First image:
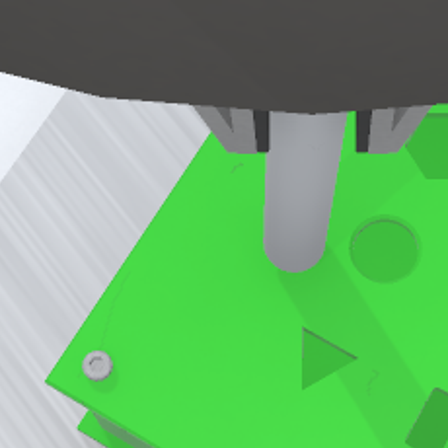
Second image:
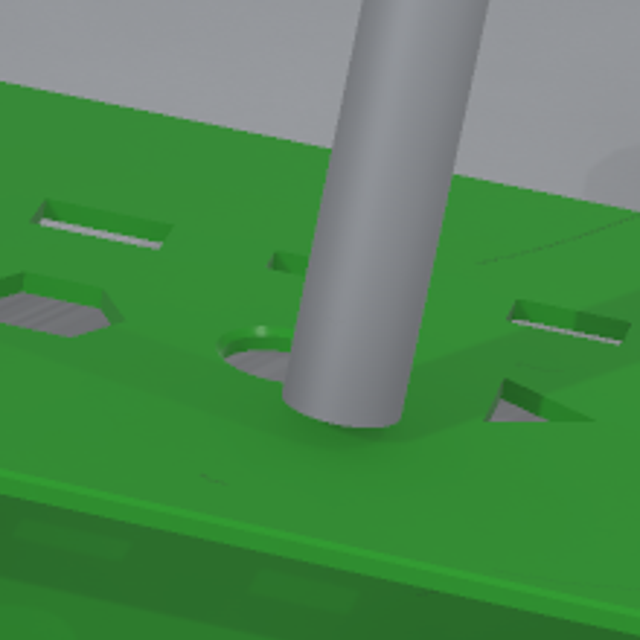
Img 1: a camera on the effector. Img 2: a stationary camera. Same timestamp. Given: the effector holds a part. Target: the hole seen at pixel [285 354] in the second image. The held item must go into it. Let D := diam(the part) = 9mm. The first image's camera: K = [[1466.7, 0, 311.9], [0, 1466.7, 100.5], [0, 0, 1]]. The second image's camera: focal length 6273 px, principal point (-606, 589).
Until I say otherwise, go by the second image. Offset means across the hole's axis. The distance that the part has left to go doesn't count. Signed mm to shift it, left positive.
4.8 mm

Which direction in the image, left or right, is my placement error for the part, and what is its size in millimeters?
Right, 4.8 mm

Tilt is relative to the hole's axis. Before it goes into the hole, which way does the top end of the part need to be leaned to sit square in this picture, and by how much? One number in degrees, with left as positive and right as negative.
2°

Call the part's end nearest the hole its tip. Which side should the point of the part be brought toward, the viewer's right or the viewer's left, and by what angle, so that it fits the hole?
The viewer's right, 2°

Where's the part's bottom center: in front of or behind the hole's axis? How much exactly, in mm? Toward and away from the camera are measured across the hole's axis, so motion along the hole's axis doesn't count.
in front, 12.5 mm

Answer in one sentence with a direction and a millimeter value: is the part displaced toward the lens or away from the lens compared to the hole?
It is displaced 12.5 mm toward the lens.

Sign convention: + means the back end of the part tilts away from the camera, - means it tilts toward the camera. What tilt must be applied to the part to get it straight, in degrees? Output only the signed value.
-4

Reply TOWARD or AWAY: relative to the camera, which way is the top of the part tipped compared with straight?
AWAY
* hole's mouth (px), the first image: (385, 248)
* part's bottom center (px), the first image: (294, 242)
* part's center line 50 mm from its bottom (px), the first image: (306, 118)
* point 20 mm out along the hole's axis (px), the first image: (390, 198)
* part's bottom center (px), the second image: (341, 405)
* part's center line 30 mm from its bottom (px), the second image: (420, 23)
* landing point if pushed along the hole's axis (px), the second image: (337, 428)
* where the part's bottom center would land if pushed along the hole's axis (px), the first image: (294, 246)
